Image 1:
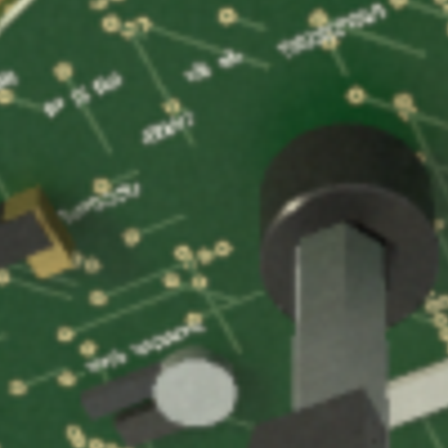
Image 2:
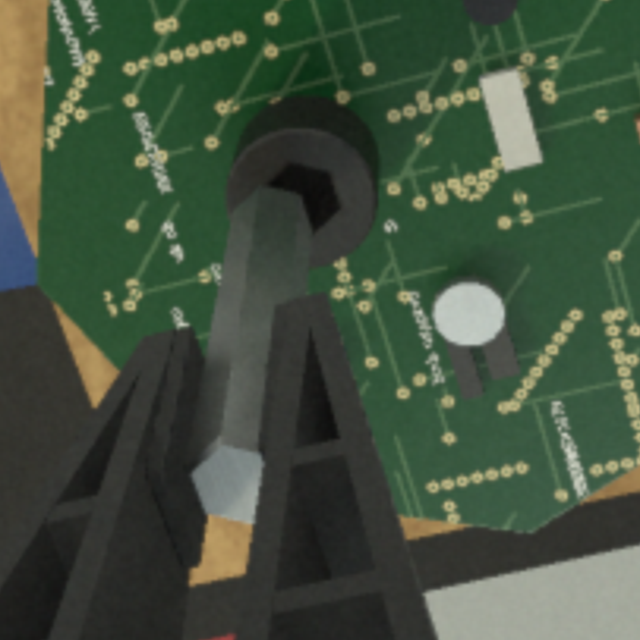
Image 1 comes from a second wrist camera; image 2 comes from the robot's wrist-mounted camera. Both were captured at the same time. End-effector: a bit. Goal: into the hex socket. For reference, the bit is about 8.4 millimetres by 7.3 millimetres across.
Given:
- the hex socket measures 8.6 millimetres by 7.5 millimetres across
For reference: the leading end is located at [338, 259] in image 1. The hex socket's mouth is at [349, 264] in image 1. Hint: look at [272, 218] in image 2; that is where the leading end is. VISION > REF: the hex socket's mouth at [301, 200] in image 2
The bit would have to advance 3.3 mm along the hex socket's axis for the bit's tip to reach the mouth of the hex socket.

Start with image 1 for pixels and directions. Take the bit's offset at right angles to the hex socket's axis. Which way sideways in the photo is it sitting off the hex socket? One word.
left
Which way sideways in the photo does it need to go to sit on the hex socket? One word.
right
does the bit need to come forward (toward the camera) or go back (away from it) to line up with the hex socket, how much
back, 2.7 mm
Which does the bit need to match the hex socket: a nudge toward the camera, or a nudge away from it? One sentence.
It needs a nudge away from the camera.
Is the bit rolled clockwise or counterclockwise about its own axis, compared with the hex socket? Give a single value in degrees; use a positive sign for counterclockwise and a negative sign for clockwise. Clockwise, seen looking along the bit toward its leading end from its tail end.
0
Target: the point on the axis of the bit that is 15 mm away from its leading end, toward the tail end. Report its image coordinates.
[340, 361]
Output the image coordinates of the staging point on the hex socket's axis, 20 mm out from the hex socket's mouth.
[358, 395]
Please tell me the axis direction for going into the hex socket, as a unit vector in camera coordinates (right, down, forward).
[-0.04, -0.63, 0.78]
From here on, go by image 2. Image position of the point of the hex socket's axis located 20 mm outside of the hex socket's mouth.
[287, 280]
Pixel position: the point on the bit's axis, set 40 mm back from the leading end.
[245, 419]
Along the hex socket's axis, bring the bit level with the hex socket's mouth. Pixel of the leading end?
[275, 206]
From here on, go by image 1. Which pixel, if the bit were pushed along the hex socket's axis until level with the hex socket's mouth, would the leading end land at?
[337, 239]
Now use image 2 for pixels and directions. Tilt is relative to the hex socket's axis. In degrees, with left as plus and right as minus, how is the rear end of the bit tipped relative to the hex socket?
-2°
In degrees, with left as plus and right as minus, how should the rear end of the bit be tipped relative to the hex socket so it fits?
+2°
